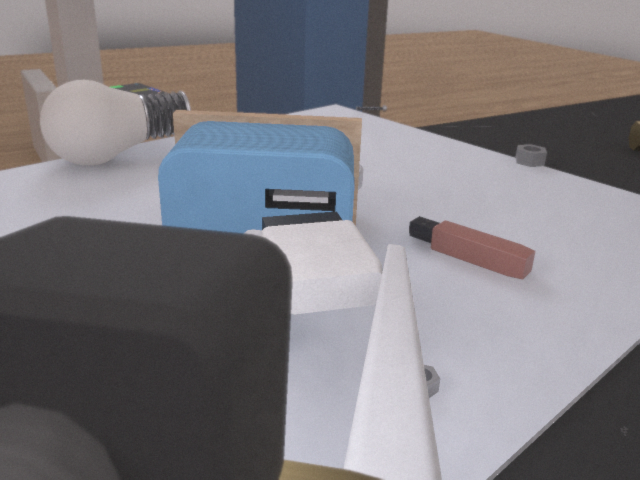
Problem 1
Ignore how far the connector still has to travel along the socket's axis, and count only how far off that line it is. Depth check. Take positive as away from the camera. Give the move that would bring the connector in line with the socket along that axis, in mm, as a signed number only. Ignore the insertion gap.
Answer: +1

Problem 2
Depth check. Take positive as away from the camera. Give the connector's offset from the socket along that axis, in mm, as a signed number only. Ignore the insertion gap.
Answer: -1

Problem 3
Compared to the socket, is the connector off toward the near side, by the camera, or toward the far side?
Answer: Toward the near side, 1 mm.

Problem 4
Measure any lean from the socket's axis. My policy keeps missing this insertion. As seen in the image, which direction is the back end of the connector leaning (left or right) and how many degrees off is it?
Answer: Right, 17 degrees

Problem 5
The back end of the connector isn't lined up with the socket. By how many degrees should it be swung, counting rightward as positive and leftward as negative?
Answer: -17°

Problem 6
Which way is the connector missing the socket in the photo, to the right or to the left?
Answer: It's missing it to the right.

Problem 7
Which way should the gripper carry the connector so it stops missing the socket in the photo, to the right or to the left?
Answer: It should carry it to the left.

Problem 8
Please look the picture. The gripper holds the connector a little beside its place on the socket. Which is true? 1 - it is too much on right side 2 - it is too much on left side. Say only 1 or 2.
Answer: 1
